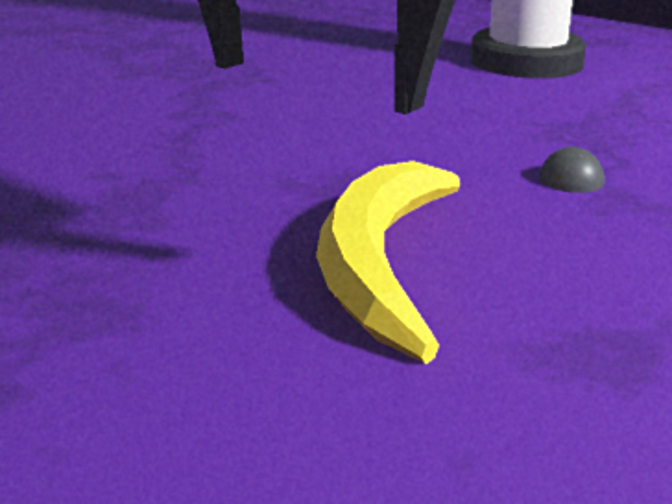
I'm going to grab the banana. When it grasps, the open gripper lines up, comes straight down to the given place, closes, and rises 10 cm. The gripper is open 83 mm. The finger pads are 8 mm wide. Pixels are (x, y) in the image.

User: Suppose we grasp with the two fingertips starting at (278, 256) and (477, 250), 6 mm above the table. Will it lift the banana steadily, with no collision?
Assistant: Yes.
